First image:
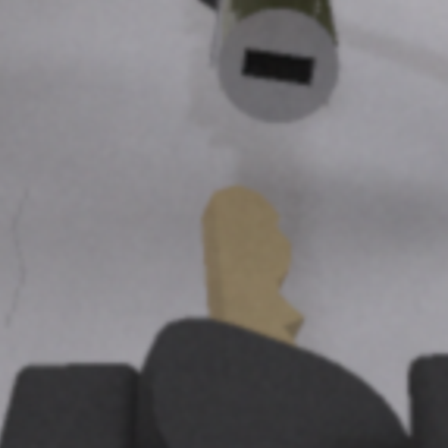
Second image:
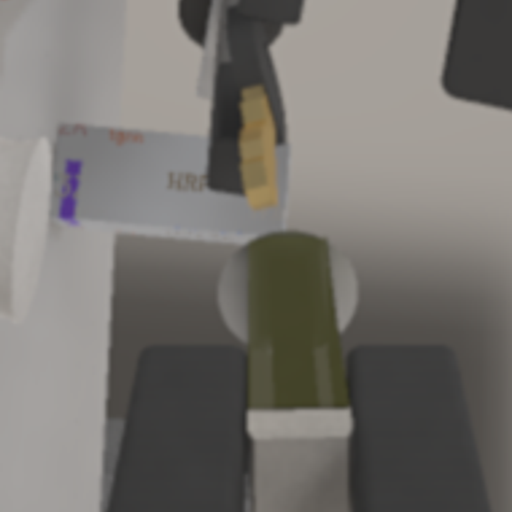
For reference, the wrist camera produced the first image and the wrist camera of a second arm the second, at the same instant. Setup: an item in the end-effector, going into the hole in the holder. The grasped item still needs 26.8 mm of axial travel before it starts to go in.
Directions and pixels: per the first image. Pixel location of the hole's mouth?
(278, 66)
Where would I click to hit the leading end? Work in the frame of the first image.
(242, 201)
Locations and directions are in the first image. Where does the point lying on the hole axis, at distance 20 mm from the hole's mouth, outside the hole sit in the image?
(283, 148)
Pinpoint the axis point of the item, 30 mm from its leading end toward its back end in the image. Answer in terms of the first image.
(271, 413)
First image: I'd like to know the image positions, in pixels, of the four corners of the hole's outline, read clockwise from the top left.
(245, 47), (316, 57), (311, 86), (240, 75)
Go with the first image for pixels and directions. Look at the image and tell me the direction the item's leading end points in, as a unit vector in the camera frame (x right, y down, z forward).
[-0.04, -0.26, 0.96]
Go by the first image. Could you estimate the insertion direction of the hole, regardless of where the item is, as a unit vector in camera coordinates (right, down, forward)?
[0.03, -0.26, 0.97]
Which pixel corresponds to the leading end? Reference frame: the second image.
(258, 196)
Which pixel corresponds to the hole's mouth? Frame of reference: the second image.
(287, 293)
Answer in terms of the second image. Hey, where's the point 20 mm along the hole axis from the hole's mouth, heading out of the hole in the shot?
(281, 195)
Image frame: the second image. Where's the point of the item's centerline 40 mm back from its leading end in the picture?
(256, 55)
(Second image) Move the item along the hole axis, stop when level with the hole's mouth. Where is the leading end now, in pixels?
(261, 327)
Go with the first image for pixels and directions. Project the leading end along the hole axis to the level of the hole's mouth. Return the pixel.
(242, 83)
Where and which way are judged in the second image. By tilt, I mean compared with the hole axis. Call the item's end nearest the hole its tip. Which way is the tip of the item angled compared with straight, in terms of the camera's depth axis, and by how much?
Away from the camera, 4°
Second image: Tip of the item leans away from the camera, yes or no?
Yes
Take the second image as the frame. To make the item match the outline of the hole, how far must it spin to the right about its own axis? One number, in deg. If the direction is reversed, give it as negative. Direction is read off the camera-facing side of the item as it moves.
14
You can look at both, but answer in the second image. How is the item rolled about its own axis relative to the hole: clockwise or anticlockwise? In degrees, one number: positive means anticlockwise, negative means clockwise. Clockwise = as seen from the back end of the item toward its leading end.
-14
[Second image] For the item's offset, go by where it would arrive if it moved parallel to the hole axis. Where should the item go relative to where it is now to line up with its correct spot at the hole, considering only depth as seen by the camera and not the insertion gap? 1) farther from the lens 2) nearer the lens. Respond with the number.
2
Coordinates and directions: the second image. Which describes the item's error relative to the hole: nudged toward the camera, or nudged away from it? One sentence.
It's nudged away from the camera.
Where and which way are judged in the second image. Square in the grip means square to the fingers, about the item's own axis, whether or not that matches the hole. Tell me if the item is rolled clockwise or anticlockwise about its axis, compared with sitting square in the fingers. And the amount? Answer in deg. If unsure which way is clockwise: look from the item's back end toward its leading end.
Clockwise, 26 degrees
